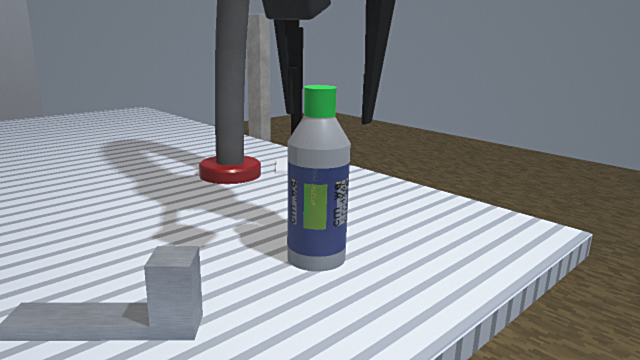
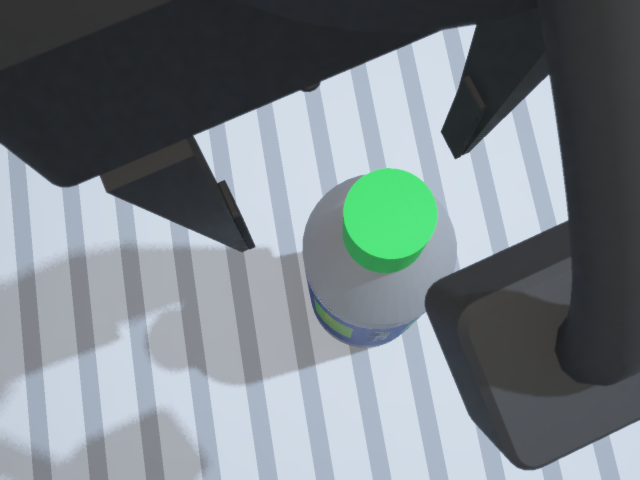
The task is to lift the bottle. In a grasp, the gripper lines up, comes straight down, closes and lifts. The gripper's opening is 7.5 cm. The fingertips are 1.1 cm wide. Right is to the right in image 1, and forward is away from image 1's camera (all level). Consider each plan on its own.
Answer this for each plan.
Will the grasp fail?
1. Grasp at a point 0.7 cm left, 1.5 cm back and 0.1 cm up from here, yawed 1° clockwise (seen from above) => No.
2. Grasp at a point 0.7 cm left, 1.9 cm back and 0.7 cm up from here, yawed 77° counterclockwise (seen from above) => No.
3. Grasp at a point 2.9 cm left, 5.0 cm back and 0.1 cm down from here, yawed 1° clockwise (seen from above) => Yes.
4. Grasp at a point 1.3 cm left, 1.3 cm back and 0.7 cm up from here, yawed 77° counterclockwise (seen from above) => No.
